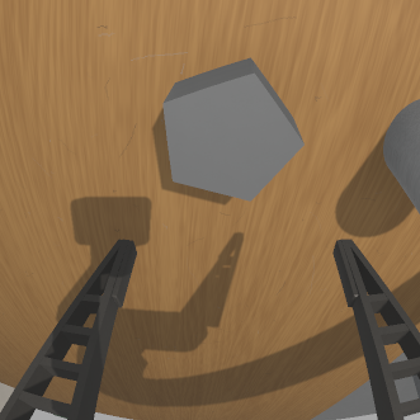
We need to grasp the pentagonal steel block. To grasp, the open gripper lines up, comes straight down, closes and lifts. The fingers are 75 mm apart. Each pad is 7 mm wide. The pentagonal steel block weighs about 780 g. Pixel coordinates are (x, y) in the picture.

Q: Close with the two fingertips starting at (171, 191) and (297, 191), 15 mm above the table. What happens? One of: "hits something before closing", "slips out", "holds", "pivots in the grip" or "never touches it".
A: never touches it
